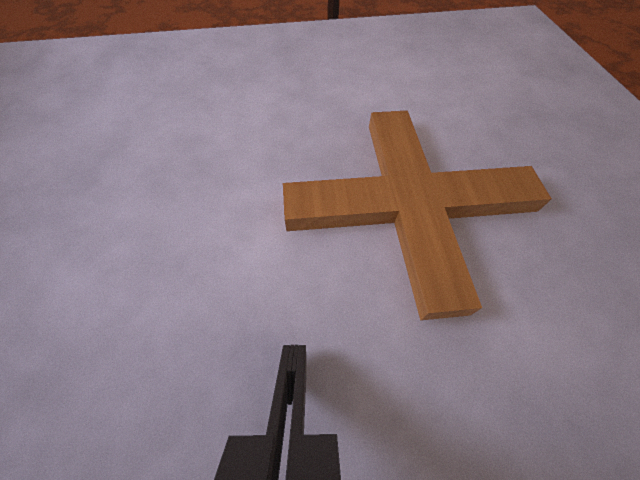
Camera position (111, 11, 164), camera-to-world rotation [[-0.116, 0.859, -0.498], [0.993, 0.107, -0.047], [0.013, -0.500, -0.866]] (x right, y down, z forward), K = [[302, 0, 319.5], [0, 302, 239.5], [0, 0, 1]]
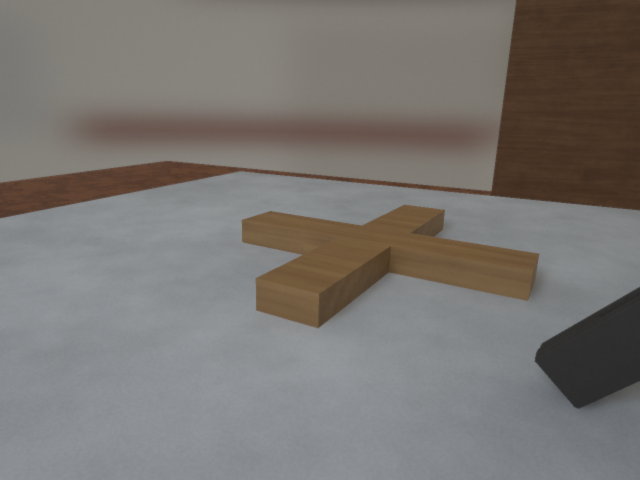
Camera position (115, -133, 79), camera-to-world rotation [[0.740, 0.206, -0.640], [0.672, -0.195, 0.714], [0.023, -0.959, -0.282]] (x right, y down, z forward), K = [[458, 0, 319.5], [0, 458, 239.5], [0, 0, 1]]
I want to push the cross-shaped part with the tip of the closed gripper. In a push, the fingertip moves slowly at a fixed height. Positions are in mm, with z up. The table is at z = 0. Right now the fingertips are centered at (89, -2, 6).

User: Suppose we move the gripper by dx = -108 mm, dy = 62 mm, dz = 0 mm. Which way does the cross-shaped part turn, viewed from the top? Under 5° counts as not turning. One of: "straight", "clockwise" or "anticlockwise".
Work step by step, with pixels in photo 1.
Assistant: The push goes from (294, 359) to (414, 197).
In photo 1, it goes mostly up.
The center of mass is at (412, 197).
The push's line passes through the center of mass.
Pushing up, through the center of mass, slides it with almost no turn.
Answer: straight
